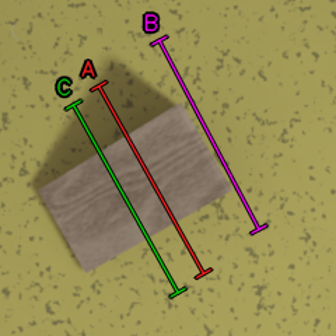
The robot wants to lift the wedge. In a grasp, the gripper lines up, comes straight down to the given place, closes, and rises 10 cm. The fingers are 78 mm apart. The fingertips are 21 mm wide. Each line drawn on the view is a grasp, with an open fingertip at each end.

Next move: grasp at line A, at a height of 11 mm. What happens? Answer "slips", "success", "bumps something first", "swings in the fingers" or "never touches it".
success
